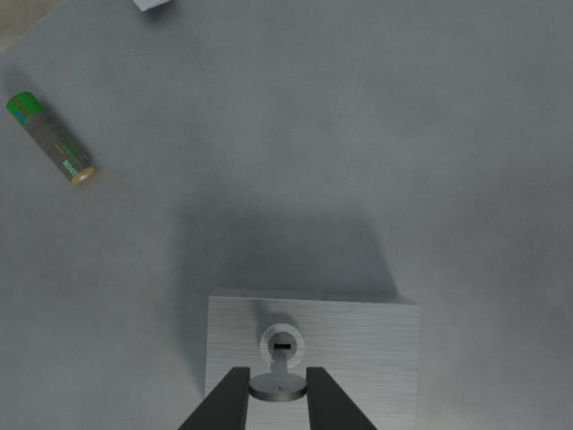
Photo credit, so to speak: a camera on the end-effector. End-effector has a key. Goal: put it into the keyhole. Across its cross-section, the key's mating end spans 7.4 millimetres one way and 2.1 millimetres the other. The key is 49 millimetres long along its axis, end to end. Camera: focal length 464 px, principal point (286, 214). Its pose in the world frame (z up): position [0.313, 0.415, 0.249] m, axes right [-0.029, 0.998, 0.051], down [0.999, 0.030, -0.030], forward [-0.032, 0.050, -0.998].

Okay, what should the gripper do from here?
Roll the key 2° clockwise, as seen from its tail end. Shift the key 2.0 mm to the right and 3.0 mm toward the top of the picture. Then slide it straight in.

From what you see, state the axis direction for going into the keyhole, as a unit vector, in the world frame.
[0.00, 0.00, -1.00]

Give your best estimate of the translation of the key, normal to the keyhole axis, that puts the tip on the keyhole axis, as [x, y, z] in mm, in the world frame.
[-3.0, 1.9, 0.0]

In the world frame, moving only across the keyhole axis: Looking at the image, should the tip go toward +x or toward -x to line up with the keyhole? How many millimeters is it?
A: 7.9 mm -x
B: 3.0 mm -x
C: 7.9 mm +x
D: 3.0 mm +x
B
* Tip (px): (278, 354)
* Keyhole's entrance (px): (282, 346)
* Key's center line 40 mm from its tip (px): (277, 387)
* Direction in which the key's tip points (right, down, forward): [-0.02, 0.00, 1.00]
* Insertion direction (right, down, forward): [-0.05, 0.03, 1.00]
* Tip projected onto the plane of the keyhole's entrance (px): (278, 353)
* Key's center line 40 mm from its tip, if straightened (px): (281, 384)
